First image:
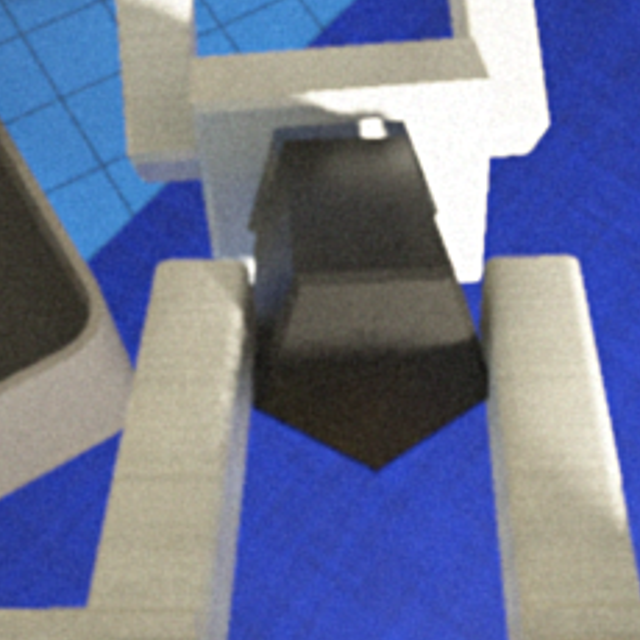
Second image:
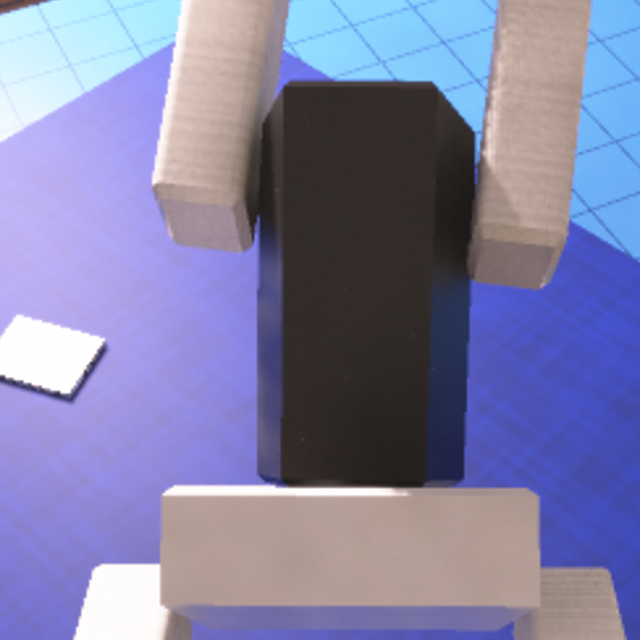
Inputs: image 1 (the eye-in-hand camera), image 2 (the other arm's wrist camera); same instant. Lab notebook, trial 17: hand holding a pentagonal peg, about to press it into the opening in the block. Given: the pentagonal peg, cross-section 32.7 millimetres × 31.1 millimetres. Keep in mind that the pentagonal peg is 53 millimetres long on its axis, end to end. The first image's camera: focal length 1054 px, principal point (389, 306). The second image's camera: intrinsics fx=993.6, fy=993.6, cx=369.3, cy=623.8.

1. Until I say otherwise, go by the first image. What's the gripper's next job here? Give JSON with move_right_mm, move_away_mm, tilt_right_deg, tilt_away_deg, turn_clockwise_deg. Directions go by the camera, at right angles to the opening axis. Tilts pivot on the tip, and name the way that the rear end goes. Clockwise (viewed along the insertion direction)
{"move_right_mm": 0.0, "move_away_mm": -0.3, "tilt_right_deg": 0, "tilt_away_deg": 14, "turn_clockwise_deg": -2}
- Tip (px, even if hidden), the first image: (346, 212)
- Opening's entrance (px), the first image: (343, 195)
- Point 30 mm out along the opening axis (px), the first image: (362, 309)
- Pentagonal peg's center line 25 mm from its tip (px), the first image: (358, 275)
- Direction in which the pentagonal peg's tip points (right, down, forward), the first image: [-0.11, -0.47, 0.88]
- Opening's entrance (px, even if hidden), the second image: (358, 513)
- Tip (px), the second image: (358, 485)
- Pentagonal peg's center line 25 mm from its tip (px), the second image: (361, 315)
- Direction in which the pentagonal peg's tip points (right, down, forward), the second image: [-0.02, 0.98, 0.17]
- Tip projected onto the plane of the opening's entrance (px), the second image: (358, 514)
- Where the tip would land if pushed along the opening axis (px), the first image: (343, 196)
